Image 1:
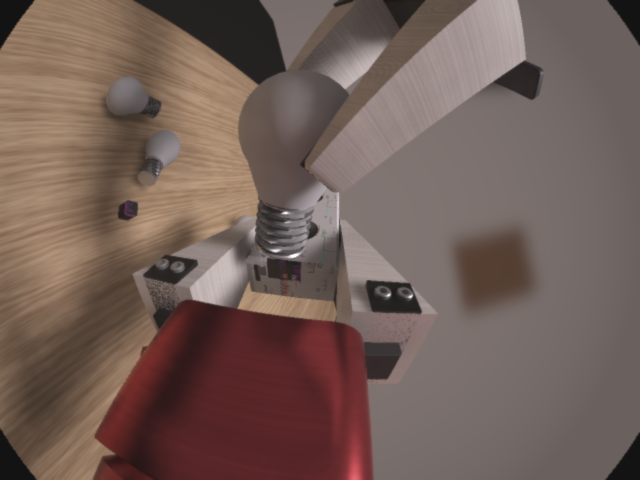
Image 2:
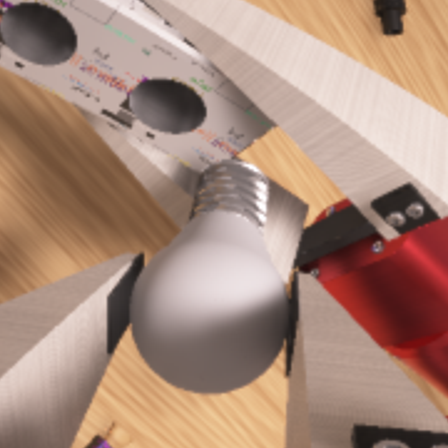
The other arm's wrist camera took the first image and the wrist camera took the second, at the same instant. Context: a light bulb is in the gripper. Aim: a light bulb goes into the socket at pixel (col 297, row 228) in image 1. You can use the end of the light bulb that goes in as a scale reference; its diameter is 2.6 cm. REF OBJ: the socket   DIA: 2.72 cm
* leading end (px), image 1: (280, 244)
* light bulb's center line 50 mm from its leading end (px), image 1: (296, 142)
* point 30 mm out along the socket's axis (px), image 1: (298, 184)
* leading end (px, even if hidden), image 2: (234, 183)
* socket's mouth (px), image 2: (167, 107)
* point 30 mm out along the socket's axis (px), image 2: (145, 174)
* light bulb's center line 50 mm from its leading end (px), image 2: (212, 298)
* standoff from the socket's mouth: 11.8 mm
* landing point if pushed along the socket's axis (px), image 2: (239, 158)
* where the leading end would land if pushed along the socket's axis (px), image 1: (280, 262)

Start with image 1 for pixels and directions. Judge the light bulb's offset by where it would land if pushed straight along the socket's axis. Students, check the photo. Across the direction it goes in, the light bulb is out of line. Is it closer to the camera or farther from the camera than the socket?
Closer

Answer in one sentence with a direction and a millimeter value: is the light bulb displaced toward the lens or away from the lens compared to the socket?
It is displaced 33.0 mm toward the lens.

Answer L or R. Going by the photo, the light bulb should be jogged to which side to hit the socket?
R

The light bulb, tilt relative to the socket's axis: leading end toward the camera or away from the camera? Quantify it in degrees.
toward, 3°

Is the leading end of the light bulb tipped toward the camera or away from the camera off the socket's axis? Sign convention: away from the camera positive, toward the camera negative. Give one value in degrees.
-3

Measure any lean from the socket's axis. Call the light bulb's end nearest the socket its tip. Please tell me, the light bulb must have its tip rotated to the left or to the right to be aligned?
To the right.

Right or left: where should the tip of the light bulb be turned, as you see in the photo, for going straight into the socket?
right

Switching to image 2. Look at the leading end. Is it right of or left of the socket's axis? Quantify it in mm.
right, 29.5 mm

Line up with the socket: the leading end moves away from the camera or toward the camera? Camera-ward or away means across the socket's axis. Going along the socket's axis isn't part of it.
toward

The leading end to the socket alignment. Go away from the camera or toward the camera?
toward
